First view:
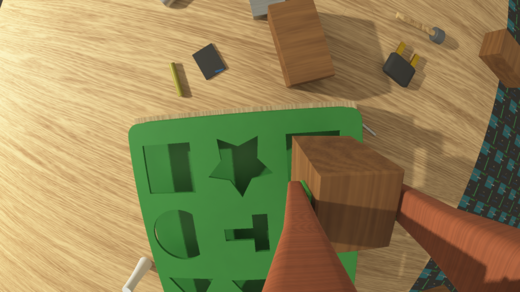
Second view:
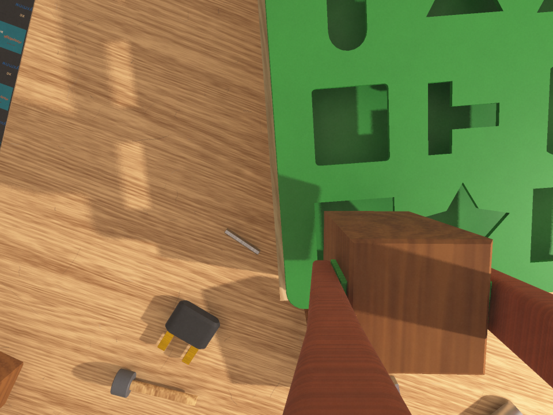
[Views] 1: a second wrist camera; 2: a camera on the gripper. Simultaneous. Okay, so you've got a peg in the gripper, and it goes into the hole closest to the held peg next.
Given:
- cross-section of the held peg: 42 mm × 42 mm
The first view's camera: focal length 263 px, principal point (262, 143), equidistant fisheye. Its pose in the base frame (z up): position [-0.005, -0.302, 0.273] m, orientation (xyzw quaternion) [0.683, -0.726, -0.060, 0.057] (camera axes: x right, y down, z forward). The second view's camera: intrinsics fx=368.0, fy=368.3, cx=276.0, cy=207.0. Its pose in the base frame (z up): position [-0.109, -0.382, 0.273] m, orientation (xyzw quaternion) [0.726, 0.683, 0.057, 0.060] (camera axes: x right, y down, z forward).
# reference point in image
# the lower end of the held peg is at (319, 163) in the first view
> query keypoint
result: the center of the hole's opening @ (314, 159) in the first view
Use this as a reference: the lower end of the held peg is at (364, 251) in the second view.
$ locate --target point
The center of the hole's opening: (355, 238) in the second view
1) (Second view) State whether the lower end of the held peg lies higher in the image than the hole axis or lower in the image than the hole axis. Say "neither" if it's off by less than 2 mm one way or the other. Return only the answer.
neither
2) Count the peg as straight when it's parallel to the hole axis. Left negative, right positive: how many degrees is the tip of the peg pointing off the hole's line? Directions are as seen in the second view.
2°
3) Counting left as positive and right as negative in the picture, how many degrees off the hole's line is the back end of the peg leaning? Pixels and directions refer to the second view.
2°
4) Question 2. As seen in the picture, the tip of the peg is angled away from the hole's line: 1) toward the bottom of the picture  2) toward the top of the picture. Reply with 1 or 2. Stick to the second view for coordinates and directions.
1
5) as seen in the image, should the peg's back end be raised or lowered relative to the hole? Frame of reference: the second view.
it should be lowered.
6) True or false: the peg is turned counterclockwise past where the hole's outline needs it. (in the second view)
False
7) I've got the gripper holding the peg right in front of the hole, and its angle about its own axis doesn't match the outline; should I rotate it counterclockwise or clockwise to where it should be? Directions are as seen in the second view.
Rotate it 4° counterclockwise.
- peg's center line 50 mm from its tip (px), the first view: (341, 191)
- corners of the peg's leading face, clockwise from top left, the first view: (293, 137), (347, 137), (343, 188), (291, 189)
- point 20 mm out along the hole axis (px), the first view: (319, 165)
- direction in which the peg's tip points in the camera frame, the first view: [-0.03, -0.23, 0.97]
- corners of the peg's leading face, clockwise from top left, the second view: (326, 213), (405, 213), (402, 289), (325, 289)
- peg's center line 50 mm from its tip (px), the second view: (392, 281)
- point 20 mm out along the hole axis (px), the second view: (364, 248)
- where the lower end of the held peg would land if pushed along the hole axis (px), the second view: (356, 241)
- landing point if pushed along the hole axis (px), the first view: (314, 157)
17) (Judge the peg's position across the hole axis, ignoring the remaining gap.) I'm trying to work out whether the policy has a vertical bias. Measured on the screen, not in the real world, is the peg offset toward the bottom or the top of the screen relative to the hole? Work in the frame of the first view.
Top
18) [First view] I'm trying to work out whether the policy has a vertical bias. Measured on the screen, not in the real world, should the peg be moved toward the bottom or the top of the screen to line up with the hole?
Bottom
